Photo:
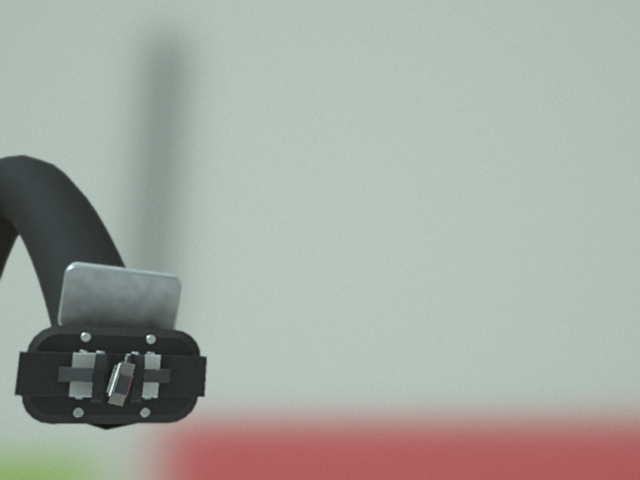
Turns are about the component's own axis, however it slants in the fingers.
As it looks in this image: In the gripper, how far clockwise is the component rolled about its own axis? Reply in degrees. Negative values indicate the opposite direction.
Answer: 13
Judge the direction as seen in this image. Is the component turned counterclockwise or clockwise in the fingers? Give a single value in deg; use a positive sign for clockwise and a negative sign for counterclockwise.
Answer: 13
